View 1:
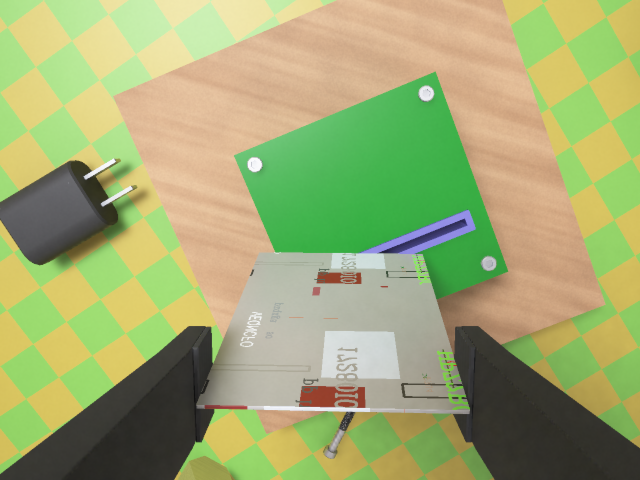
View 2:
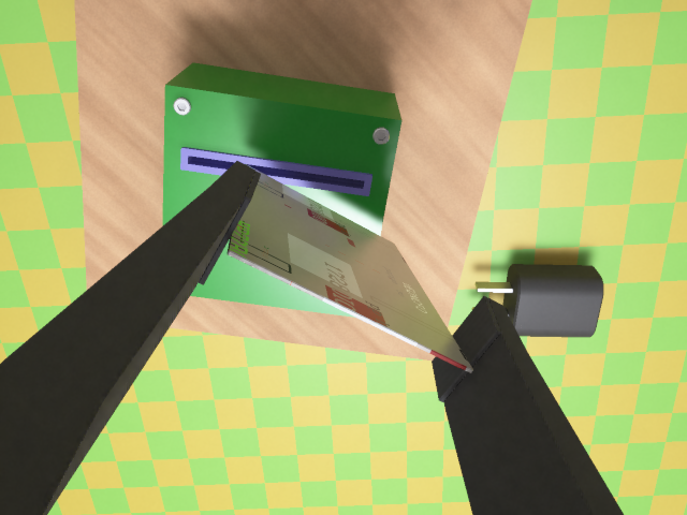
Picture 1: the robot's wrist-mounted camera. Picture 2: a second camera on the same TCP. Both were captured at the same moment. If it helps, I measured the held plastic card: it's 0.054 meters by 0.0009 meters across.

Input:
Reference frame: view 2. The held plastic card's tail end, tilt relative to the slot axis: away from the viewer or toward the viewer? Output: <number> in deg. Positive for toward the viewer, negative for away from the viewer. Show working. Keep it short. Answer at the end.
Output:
Tip at [321, 205]
50 mm back along its center line: [337, 256]
If it were straight, that would be at [312, 282]
The difference has a component of 29.3 px toward the viewer
At about 3.65 px/mm, that's 29.3 / 3.65 = 8.0 mm
Its tail end leans asin(8.0 / 50) = 9° that way, so its tip points away from the viewer
Answer: 9
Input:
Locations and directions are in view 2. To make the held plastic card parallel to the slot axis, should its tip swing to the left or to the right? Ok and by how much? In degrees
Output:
Right, 5°
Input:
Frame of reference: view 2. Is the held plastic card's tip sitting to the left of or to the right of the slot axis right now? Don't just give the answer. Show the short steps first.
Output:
Tip at [321, 205], slot at [276, 172]
Gap along the axis ≈ 5.8 mm
Pushed straight in, it lands at [322, 199]
Its miss has a component of 49.9 px to the right
Scale that way ≈ 3.15 px/mm
Offset = 49.9 / 3.15 = 15.8 mm
Answer: Right
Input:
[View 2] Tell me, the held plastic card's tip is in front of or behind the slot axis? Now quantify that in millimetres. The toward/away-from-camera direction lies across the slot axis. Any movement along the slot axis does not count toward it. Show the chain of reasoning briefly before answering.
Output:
Tip at [321, 205], slot at [276, 172]
Gap along the axis ≈ 5.8 mm
Pushed straight in, it lands at [322, 199]
Its miss has a component of 16.2 px away from the viewer
Scale that way ≈ 2.94 px/mm
Offset = 16.2 / 2.94 = 5.5 mm
Answer: Behind, 5.5 mm
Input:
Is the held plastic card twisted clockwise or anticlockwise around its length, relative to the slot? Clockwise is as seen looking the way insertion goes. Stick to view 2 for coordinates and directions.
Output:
Clockwise
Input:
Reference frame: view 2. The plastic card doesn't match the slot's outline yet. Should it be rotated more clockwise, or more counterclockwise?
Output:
It should be rotated more counterclockwise.
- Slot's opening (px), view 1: [389, 252]
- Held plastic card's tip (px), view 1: [340, 254]
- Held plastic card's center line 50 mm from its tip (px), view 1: [336, 324]
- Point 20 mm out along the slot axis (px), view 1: [395, 264]
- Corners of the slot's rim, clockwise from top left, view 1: [312, 279], [464, 218], [467, 225], [315, 286]
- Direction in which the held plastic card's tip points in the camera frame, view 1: [0.04, -0.34, 0.94]
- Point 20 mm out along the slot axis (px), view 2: [269, 195]
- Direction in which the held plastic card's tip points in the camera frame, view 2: [-0.13, -0.33, 0.94]
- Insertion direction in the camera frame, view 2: [0.00, -0.45, 0.89]
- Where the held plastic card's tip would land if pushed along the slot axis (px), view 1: [340, 251]
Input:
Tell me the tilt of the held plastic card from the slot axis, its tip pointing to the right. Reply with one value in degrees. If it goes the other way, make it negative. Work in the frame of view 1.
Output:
2
